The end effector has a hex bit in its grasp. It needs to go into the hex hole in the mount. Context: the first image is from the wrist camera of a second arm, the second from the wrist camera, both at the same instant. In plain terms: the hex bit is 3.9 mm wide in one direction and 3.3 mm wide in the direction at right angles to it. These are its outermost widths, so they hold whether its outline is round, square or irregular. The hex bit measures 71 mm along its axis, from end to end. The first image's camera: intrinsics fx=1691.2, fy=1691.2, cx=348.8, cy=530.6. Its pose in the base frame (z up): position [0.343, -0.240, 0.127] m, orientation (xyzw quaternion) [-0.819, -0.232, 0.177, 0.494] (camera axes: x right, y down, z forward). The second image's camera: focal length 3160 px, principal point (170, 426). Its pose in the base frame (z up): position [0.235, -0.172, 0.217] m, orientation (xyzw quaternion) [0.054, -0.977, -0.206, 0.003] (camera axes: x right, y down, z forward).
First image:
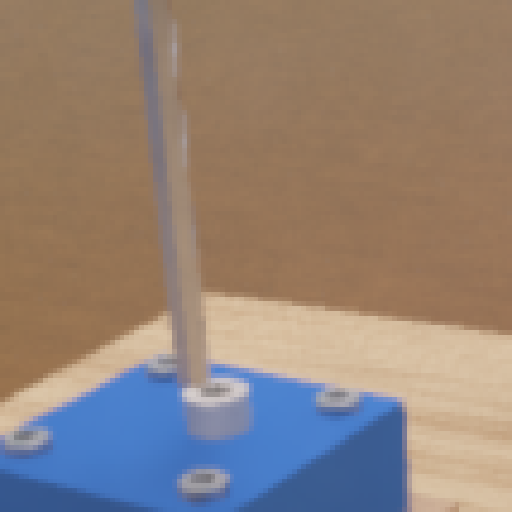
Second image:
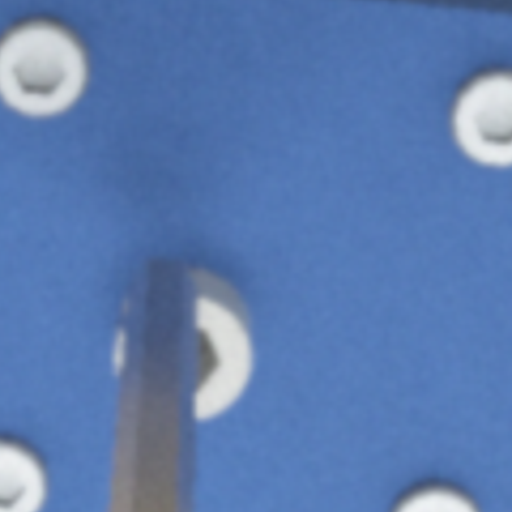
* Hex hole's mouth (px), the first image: (215, 390)
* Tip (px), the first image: (194, 383)
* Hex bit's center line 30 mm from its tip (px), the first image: (163, 103)
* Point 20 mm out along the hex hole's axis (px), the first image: (197, 215)
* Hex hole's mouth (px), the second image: (183, 358)
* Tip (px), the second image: (163, 286)
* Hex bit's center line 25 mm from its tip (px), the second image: (153, 484)
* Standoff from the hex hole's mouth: 3.2 mm
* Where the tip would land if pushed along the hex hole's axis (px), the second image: (164, 265)
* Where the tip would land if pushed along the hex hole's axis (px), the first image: (197, 410)
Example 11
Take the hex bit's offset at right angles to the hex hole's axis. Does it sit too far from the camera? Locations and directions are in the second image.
No.
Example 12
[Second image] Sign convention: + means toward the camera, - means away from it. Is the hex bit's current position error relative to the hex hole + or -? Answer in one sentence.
The error is +.
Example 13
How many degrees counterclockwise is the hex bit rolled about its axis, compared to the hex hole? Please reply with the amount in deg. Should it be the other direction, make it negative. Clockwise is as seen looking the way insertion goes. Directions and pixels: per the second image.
0
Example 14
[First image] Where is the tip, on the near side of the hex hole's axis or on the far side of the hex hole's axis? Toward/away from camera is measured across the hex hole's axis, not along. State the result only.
Near side
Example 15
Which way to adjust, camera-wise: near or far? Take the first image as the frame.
Far.
